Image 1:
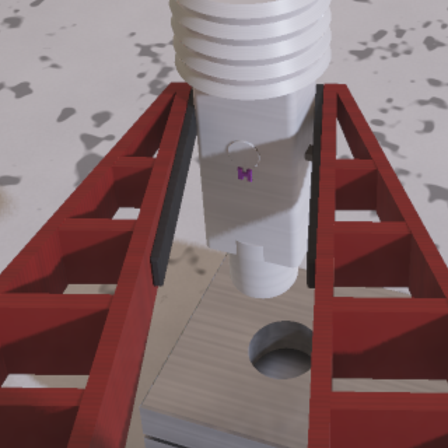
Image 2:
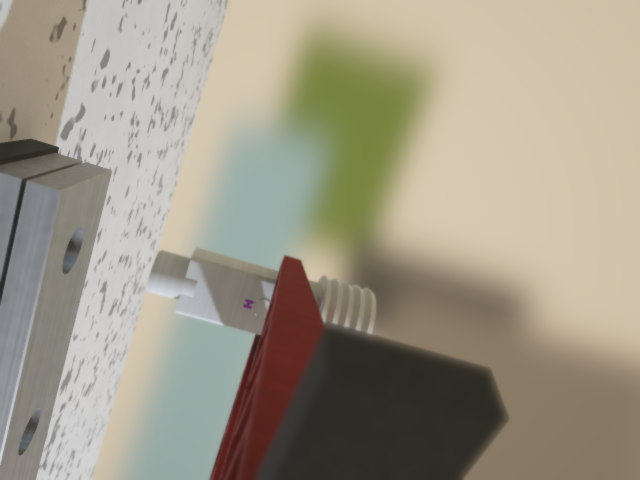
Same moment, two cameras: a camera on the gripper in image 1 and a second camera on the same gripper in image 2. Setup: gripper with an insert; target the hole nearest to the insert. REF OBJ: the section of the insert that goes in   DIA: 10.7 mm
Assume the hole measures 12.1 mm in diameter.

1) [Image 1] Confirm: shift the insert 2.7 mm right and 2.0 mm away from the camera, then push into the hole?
Yes. It's already straight, so go ahead.
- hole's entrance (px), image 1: (284, 349)
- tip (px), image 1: (264, 273)
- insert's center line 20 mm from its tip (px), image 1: (259, 174)
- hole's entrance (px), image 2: (73, 250)
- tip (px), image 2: (153, 270)
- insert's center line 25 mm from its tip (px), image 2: (252, 297)
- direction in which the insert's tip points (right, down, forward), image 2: [-0.94, -0.29, -0.16]
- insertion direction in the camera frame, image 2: [-0.94, -0.29, -0.16]
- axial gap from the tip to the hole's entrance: 19.9 mm
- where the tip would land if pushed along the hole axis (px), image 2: (70, 246)
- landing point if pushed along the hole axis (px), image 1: (268, 359)

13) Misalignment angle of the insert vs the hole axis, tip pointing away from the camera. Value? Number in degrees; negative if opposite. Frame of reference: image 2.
0
